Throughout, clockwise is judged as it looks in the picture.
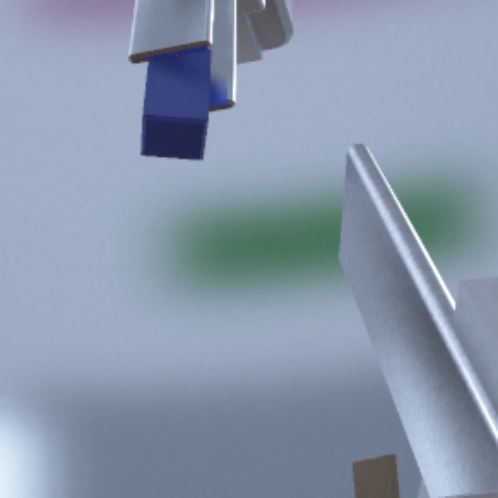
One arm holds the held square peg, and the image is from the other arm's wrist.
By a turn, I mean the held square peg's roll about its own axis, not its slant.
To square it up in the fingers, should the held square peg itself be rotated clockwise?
No
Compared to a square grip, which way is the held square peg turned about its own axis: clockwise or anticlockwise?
Clockwise
